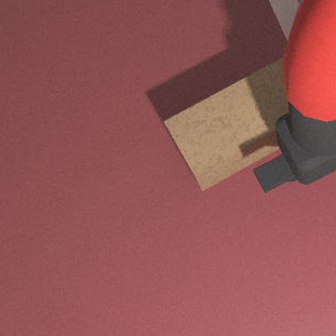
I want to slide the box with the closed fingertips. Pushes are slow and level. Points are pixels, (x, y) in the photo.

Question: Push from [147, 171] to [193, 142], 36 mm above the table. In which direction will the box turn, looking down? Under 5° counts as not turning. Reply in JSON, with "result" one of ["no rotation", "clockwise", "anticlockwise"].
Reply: {"result": "no rotation"}
